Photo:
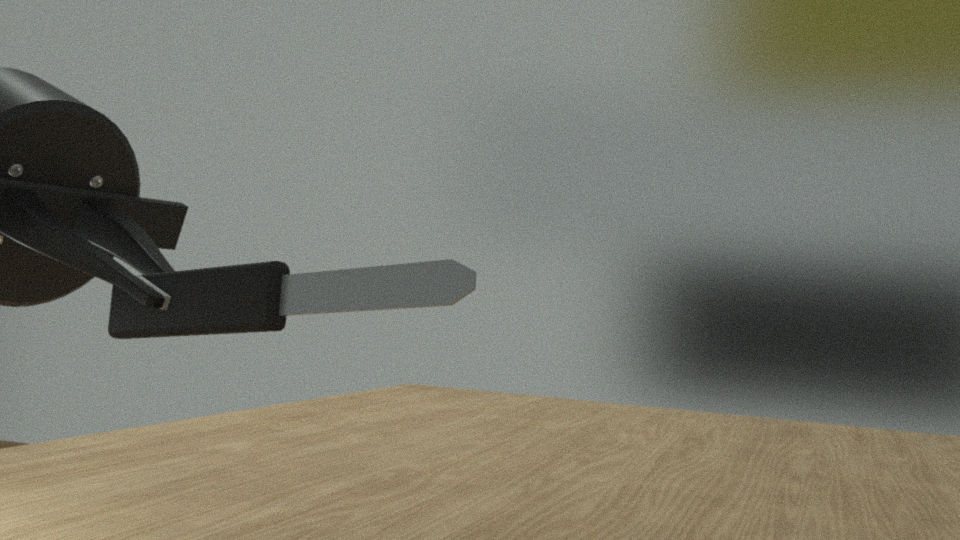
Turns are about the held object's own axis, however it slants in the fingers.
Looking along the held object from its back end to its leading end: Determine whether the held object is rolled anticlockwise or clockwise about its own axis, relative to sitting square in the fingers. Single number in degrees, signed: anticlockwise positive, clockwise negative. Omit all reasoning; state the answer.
6.5
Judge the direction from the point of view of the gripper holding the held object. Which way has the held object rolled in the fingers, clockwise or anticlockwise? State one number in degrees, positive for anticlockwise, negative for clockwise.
6.5
